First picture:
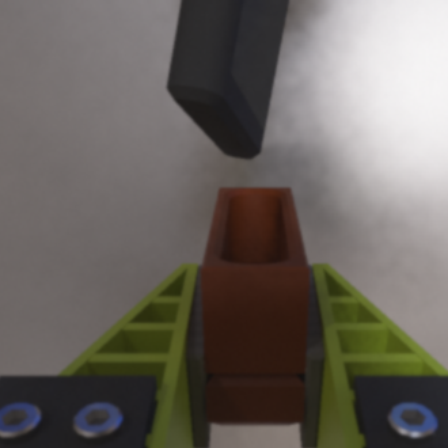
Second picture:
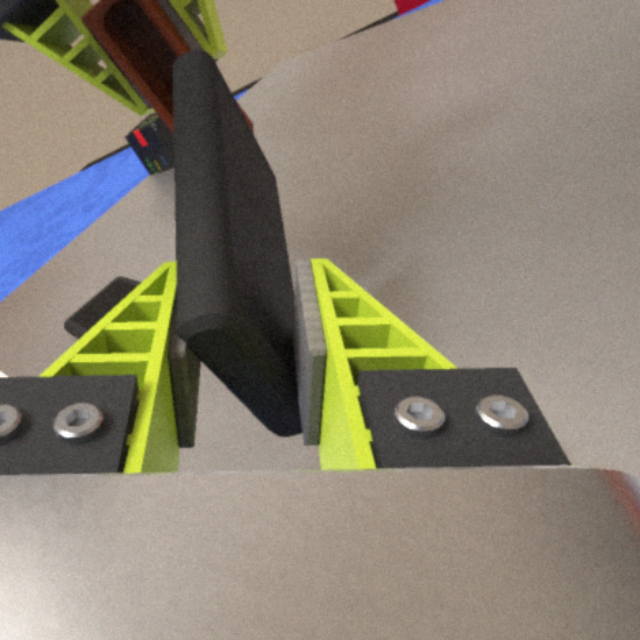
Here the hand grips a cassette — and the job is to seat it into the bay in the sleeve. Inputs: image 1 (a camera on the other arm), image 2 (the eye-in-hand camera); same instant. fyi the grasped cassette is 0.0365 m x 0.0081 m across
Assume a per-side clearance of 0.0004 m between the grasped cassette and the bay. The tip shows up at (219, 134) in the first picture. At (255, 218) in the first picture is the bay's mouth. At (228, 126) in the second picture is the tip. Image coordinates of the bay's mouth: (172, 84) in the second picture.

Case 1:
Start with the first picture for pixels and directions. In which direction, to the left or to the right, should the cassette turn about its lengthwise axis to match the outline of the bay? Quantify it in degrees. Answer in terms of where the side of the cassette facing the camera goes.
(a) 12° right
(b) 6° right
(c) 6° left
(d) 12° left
a
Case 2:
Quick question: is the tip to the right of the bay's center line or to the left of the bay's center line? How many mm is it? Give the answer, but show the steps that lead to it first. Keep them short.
Tip at (219, 134), bay at (255, 218)
Gap along the axis ≈ 10.2 mm
Pushed straight in, it lands at (220, 198)
Its miss has a component of 34.0 px to the left
Scale that way ≈ 6.36 px/mm
Offset = 34.0 / 6.36 = 5.3 mm
Final answer: 5.3 mm left
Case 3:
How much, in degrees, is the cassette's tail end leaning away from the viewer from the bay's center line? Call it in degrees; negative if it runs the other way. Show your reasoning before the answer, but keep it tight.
If it were straight, the cassette would be seen about 82° from end-on
It's seen about 102° from end-on
Its tail end leans 102 - 82 = 20° away from the viewer, so its tip points toward the viewer
Final answer: +20
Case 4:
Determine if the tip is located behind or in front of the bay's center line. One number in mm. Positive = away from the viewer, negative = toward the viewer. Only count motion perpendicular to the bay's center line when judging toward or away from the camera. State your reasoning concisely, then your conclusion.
Tip at (219, 134), bay at (255, 218)
Gap along the axis ≈ 10.2 mm
Pushed straight in, it lands at (220, 198)
Its miss has a component of 20.8 px away from the viewer
Scale that way ≈ 1.67 px/mm
Offset = 20.8 / 1.67 = 12.5 mm
Final answer: +12.5
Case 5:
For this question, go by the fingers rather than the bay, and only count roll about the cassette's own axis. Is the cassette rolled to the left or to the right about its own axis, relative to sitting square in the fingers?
right
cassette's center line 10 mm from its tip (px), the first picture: (230, 70)
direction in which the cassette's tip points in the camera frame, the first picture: [-0.19, 0.98, 0.10]
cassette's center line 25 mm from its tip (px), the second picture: (237, 212)
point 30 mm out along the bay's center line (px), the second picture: (156, 113)
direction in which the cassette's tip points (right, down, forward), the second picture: [-0.07, -0.82, 0.57]
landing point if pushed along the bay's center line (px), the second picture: (229, 116)
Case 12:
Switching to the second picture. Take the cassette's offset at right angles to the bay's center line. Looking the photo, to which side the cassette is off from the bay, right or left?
Right
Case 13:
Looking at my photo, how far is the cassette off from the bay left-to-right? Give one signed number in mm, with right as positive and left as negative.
+12.0 mm
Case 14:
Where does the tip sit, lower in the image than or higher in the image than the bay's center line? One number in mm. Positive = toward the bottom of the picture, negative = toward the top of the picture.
+6.3
